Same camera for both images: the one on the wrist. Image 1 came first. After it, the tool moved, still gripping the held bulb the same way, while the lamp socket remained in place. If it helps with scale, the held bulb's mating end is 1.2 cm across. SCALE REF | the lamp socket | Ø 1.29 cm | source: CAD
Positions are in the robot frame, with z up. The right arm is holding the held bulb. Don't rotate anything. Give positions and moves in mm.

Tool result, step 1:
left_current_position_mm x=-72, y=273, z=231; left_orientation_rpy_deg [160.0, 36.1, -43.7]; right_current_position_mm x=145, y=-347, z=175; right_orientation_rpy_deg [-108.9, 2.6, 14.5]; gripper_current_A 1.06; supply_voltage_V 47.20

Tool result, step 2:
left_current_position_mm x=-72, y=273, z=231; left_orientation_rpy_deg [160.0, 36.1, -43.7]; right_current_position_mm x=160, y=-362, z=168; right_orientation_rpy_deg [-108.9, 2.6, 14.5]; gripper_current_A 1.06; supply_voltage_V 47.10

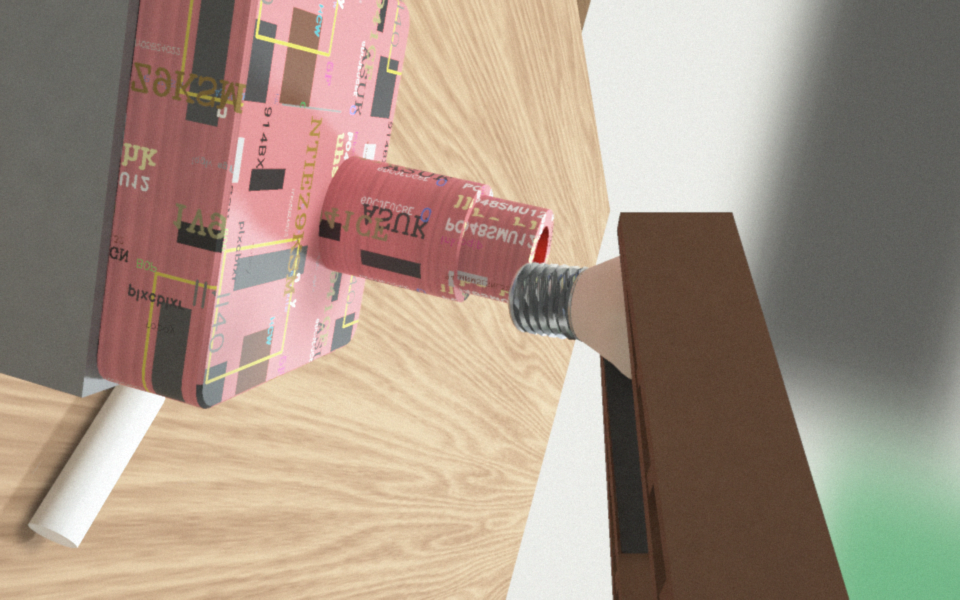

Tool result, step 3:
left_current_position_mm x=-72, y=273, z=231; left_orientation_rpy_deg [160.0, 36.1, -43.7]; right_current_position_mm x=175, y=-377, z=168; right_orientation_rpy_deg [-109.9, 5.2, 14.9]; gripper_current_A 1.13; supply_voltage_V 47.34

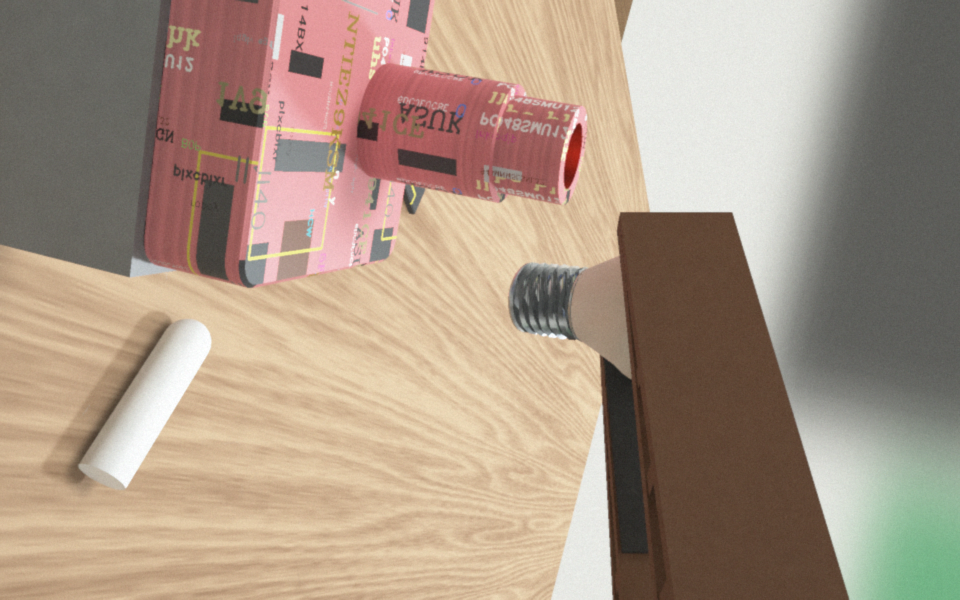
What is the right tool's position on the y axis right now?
-377 mm

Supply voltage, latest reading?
47.34 V

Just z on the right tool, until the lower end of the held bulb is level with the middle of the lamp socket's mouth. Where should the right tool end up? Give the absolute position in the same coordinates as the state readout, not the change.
x=175, y=-377, z=165

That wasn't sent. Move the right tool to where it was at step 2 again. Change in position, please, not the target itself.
x=-15, y=15, z=0

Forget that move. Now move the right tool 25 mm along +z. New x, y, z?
x=175, y=-377, z=193
